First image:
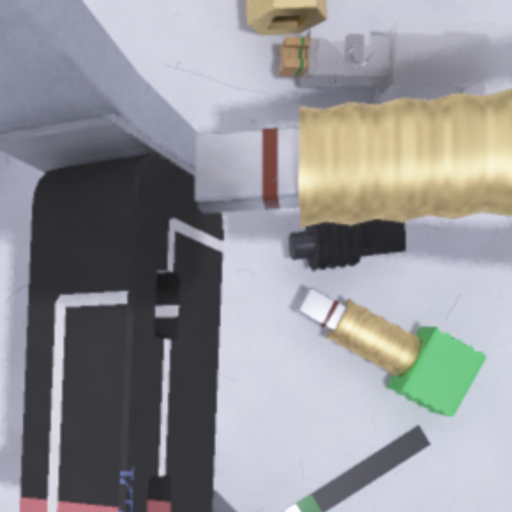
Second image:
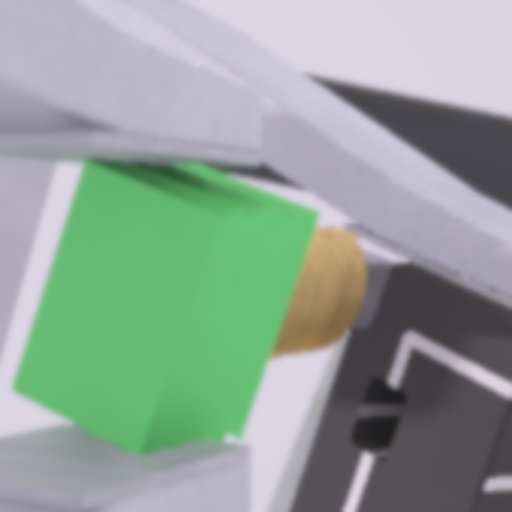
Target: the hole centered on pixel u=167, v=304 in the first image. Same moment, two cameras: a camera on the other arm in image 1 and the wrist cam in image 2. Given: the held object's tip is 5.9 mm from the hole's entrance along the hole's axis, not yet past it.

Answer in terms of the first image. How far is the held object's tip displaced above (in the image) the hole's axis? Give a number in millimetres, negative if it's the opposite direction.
15.5
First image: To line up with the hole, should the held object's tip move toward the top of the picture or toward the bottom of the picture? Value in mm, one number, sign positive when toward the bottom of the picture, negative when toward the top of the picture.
15.5
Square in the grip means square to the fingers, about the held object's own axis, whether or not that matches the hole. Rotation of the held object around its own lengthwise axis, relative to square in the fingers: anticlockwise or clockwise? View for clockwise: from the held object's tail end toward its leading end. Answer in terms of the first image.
Clockwise
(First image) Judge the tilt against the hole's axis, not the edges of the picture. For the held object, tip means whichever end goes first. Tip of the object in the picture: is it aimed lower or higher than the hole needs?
higher
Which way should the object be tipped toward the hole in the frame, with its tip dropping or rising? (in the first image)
dropping
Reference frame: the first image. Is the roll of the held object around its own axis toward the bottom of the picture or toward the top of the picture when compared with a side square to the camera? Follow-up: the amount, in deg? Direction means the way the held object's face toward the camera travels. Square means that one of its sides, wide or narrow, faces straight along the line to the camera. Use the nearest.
Up, 18°
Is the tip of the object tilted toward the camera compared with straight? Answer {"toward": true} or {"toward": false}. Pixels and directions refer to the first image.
{"toward": true}
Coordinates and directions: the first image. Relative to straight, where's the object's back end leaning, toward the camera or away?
It's leaning away from the camera.
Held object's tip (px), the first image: (198, 174)
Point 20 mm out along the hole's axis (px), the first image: (315, 297)
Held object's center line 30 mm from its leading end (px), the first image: (459, 156)
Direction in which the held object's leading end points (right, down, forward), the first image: [-0.98, 0.01, 0.21]
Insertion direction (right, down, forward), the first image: [-0.85, -0.03, 0.52]
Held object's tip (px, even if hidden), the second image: (361, 286)
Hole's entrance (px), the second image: (378, 418)
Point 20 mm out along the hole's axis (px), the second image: (262, 421)
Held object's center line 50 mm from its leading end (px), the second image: (151, 302)
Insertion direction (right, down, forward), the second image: [0.73, 0.09, 0.68]
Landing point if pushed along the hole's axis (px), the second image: (393, 288)
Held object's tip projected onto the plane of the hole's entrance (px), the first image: (156, 180)
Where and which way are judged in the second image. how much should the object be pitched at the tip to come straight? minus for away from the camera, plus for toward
+19°
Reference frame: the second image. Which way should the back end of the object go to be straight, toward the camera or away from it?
Away from the camera, by 19°.
